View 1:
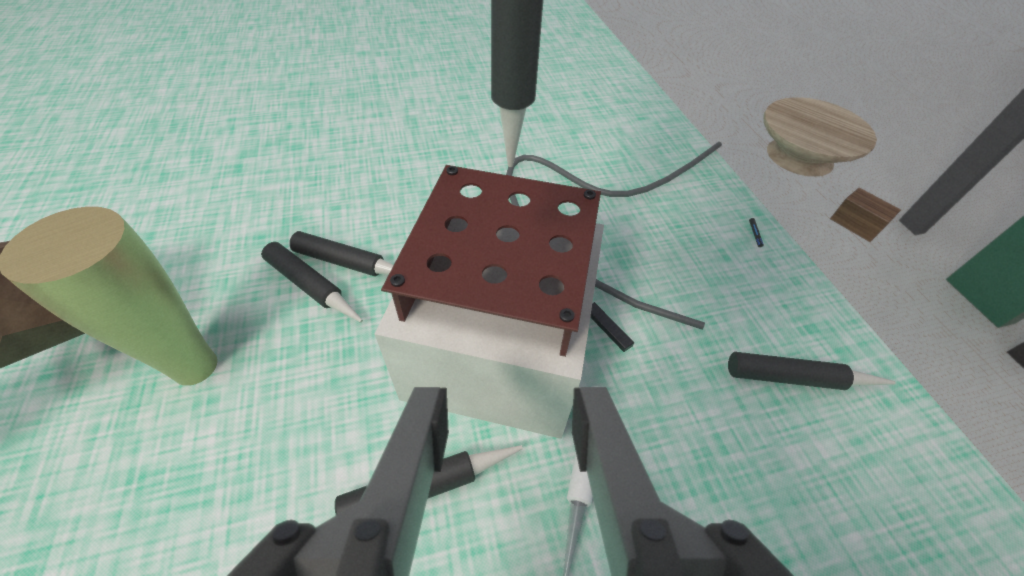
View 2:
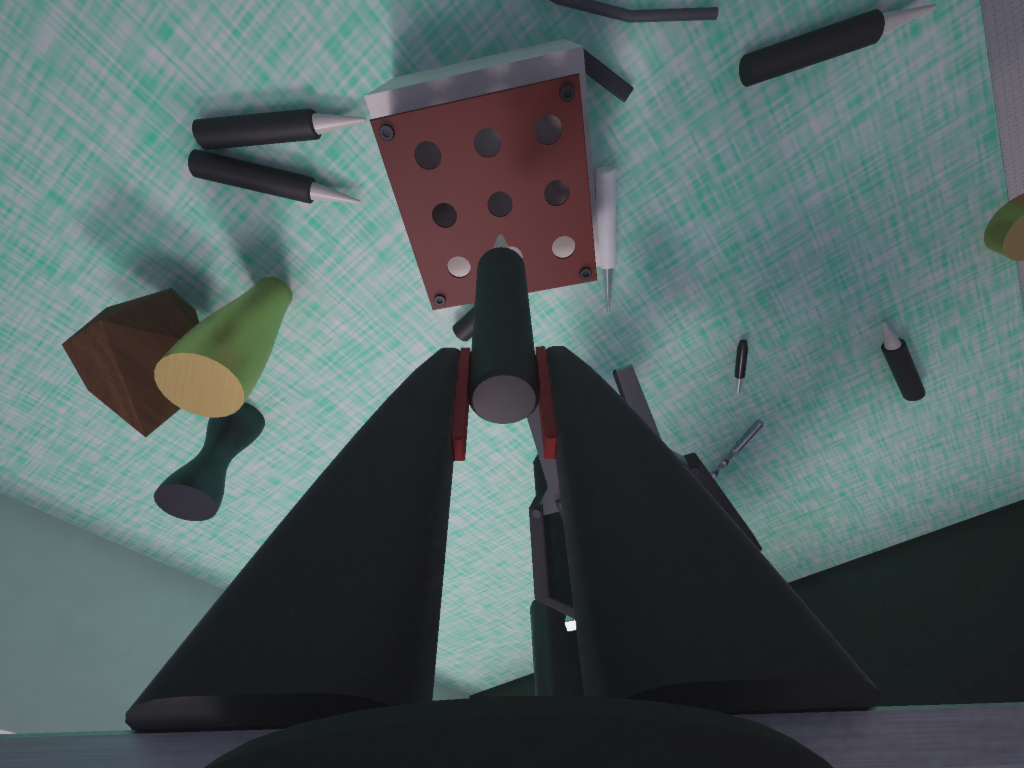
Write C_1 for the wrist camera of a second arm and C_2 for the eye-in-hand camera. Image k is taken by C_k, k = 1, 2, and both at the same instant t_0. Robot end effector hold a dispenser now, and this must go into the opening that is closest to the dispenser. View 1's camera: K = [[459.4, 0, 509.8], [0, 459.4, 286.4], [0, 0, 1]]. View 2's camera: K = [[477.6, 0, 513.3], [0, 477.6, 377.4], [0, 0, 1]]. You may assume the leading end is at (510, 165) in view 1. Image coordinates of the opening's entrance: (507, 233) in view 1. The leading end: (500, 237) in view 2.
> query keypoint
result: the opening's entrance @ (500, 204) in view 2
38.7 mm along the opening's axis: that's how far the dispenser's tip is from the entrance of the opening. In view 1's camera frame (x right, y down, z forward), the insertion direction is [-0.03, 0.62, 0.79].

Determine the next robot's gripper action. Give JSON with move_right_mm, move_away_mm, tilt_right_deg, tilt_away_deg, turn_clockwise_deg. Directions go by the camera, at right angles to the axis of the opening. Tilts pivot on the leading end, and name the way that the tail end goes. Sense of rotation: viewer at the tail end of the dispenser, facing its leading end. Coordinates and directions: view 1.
{"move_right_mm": 0.0, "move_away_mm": -0.1, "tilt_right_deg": 0, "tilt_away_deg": 0, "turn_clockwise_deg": 0}
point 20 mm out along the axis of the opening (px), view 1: (509, 200)
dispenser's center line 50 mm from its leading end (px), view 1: (515, 35)
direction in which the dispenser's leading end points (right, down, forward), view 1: [-0.03, 0.62, 0.78]
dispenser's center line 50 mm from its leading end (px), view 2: (501, 300)
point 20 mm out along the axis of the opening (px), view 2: (500, 220)
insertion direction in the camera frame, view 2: [-0.03, -0.61, 0.79]
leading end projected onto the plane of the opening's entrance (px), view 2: (500, 204)
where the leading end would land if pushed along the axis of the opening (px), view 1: (507, 233)
